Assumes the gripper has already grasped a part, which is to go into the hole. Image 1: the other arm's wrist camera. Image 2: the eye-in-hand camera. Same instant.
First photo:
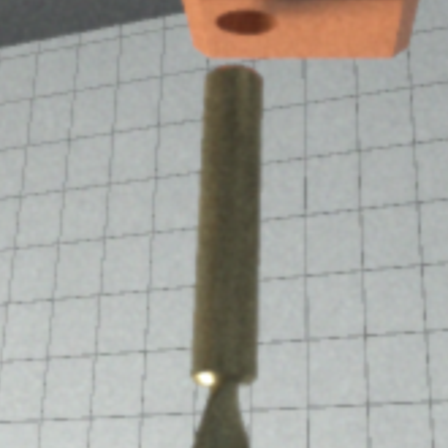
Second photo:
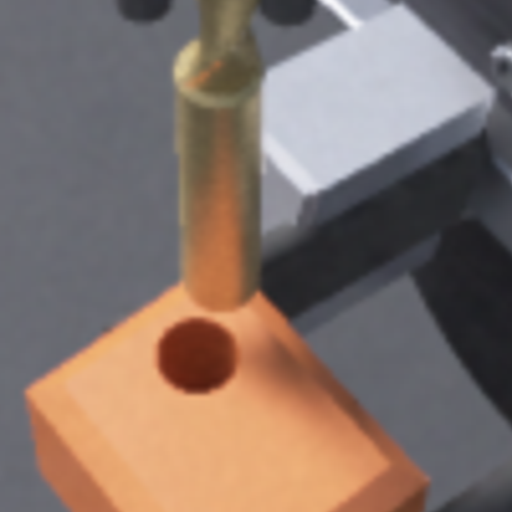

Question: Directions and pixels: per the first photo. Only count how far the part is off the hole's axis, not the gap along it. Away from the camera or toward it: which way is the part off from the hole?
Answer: toward

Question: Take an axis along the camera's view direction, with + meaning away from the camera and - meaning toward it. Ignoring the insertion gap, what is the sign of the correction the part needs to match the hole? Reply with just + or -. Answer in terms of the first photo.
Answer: +

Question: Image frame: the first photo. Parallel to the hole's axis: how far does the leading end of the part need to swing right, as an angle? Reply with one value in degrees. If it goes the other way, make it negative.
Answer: 0.0
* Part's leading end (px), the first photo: (234, 73)
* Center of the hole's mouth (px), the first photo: (246, 22)
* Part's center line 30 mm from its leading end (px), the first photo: (224, 381)
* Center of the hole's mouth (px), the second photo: (197, 355)
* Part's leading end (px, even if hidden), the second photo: (220, 282)
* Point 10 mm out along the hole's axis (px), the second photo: (196, 297)
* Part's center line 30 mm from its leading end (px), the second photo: (219, 68)
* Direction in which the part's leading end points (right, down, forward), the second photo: [0.02, 0.61, 0.79]
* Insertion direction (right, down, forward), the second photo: [0.02, 0.61, 0.79]
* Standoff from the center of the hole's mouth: 7.3 mm
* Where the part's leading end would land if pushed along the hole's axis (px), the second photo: (221, 325)
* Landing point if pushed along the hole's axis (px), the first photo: (236, 10)

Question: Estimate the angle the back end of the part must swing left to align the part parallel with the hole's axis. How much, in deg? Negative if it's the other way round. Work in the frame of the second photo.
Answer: 0.0
